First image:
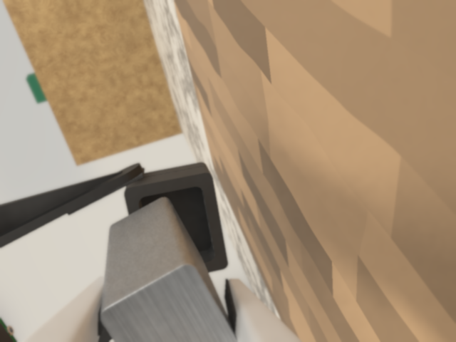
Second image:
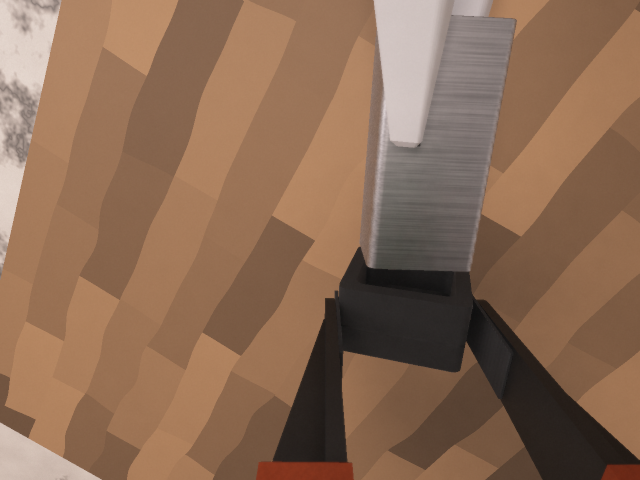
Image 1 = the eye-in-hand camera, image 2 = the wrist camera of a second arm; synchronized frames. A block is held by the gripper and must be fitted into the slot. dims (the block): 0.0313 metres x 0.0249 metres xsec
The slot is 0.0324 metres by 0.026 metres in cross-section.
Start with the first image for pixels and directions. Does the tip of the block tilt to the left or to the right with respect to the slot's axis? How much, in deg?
Left, 5°
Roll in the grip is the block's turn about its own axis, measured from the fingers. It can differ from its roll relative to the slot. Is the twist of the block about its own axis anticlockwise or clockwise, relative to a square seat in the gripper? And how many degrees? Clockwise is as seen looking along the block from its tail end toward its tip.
Anticlockwise, 30°
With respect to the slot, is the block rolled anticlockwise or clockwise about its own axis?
Anticlockwise
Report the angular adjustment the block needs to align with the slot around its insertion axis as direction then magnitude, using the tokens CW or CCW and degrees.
CW 17
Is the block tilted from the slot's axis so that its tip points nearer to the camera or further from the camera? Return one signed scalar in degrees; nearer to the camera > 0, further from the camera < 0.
0
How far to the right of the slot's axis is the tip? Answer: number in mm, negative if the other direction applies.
-8.2
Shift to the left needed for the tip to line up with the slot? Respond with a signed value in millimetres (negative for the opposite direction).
-8.2
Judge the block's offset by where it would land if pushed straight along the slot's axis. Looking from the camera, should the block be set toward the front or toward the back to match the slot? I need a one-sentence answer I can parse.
It should be set toward the front.
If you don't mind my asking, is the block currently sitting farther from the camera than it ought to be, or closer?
farther
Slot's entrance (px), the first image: (177, 229)
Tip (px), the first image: (156, 245)
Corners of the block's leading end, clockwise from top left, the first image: (106, 227), (166, 194), (204, 262), (147, 294)
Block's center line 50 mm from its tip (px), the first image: (169, 307)
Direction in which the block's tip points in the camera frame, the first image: [-0.22, -0.18, 0.96]
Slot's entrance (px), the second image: (407, 272)
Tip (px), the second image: (410, 255)
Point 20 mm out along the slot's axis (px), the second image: (413, 218)
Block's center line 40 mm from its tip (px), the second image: (427, 125)
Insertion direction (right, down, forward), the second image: [-0.01, 0.92, 0.40]
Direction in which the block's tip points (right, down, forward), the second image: [-0.04, 0.94, 0.33]
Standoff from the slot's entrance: 10.5 mm
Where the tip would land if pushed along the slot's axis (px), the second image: (407, 283)
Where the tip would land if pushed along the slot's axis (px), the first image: (157, 236)
